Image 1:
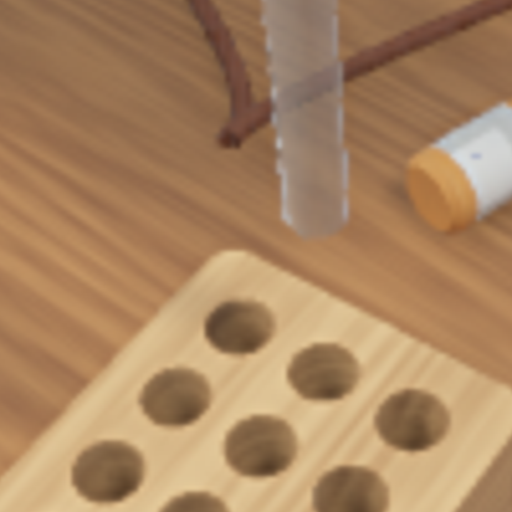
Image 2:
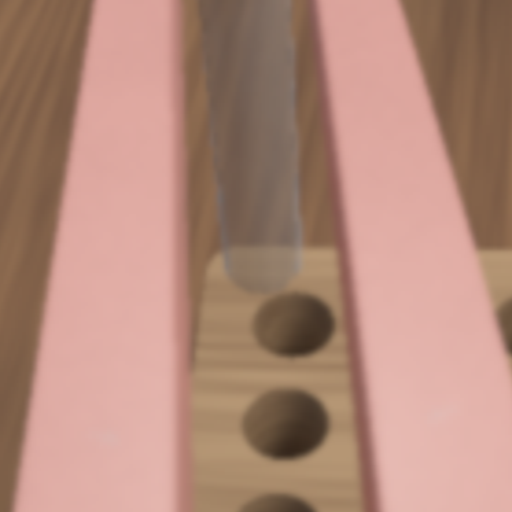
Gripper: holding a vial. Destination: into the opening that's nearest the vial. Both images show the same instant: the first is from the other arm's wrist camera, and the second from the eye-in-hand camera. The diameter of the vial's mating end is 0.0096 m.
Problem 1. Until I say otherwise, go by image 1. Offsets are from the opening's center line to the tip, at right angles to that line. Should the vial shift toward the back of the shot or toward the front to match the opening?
Toward the front
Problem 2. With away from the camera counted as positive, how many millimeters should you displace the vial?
-1.6 mm
